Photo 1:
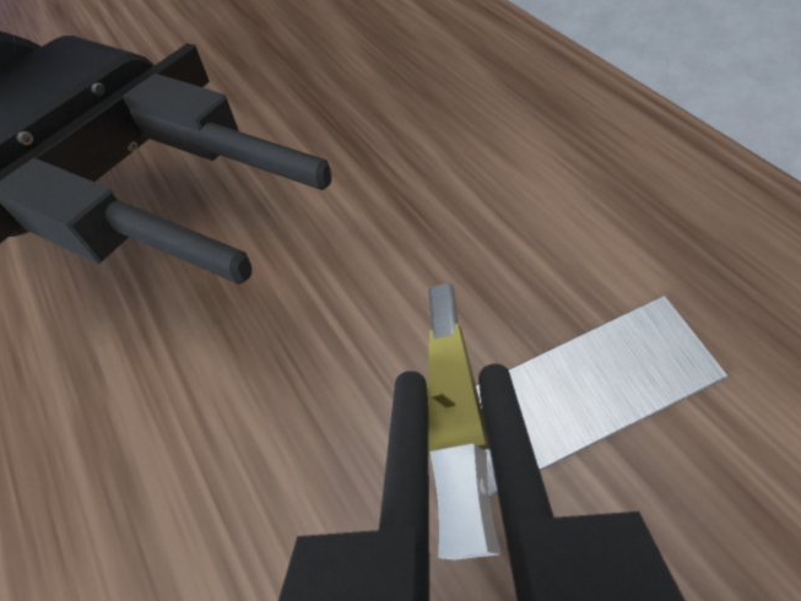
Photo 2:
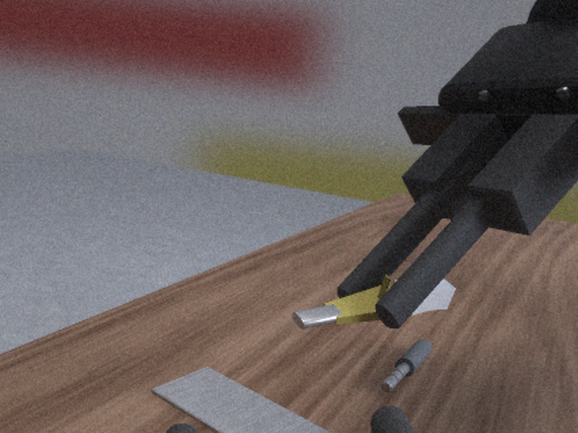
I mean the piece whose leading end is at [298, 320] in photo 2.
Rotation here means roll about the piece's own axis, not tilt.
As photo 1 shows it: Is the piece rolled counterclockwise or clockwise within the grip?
counterclockwise
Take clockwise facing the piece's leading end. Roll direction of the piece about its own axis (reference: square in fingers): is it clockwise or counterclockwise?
clockwise
